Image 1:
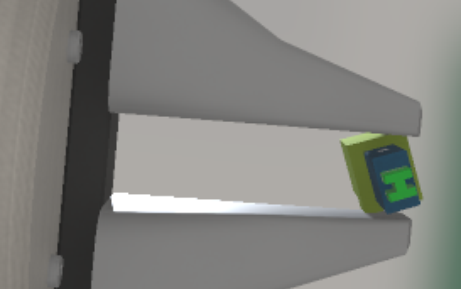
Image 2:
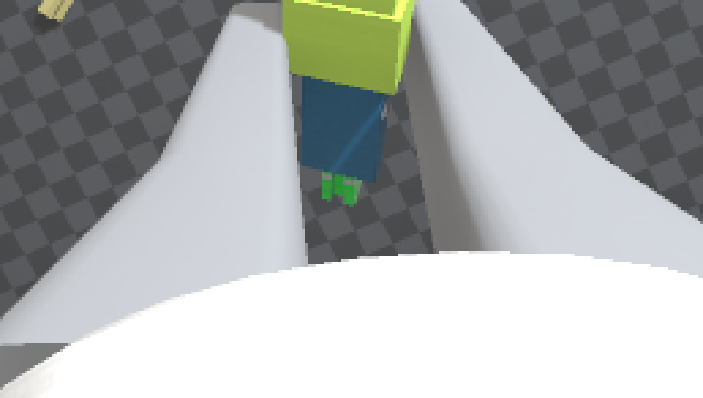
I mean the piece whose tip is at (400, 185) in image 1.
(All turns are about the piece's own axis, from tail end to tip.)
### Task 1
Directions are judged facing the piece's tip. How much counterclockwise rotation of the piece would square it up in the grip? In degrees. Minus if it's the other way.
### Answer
-19.8
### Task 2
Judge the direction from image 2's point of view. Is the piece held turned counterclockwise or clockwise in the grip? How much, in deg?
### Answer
Clockwise, 19.8°
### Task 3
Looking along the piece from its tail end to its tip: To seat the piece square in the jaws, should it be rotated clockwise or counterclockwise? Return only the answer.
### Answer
Counterclockwise
